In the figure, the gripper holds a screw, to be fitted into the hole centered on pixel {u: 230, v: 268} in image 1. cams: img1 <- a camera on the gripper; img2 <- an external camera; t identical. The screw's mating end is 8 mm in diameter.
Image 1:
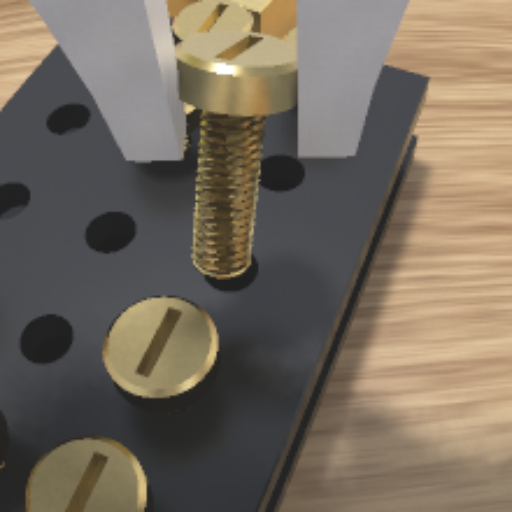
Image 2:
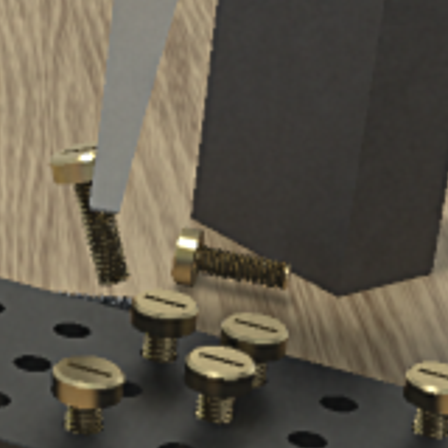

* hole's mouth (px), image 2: (72, 330)
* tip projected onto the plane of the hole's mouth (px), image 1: (227, 314)
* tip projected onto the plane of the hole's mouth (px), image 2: (108, 335)
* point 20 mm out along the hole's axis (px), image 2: (80, 249)
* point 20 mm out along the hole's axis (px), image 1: (222, 184)
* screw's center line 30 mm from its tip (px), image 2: (81, 151)
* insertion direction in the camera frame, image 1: [-0.01, 0.49, 0.87]
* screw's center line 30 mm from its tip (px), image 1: (240, 50)
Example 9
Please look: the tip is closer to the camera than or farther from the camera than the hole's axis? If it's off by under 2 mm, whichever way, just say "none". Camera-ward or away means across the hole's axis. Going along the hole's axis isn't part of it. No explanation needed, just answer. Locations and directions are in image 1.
closer
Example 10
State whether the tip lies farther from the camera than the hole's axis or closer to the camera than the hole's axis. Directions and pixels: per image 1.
closer
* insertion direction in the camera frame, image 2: [-0.13, 0.85, 0.51]
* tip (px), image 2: (114, 280)
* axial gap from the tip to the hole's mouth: 0.014 m
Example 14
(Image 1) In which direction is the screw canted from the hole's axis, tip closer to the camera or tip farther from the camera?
closer
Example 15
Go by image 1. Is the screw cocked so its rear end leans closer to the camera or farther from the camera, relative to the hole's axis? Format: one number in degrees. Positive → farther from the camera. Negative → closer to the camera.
+19
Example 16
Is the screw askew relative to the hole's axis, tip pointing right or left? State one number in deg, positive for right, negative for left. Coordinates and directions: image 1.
-9
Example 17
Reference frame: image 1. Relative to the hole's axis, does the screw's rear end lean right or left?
right
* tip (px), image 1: (220, 262)
